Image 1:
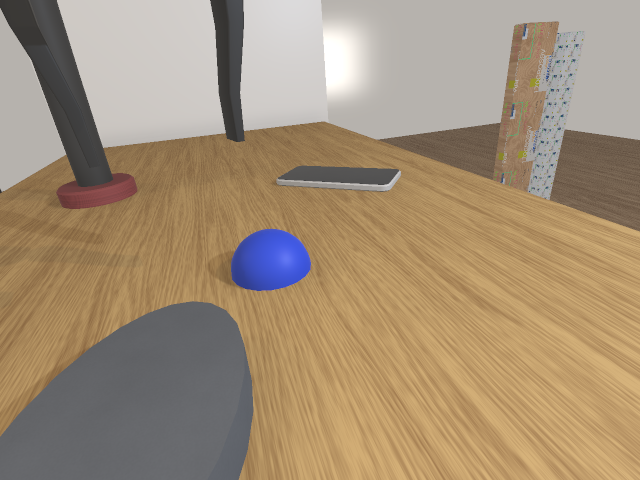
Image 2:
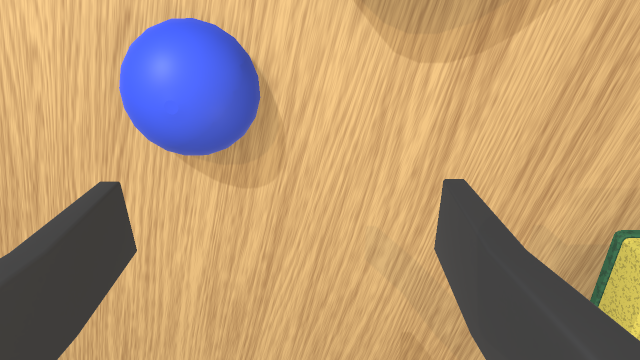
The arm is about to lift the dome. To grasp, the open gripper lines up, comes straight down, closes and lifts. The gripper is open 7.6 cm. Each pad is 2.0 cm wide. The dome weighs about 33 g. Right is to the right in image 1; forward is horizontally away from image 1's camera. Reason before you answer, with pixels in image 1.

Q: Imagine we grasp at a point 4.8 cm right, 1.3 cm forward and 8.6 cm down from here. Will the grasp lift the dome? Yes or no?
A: Open fingertips: (222, 278) and (316, 245)
Their height above the table: 0.9 cm
Way in: clear.
The fingers overlap it by 2.1 cm from their tips.
Width at the pads: 5.5 cm
Once gripped, the pads press on it about 20° from head-on.
Weight: about 33 g
Center of mass: (269, 255), 0.5 cm horizontally from the middle of where it's gripped
The pads can hold that.
Answer: Yes
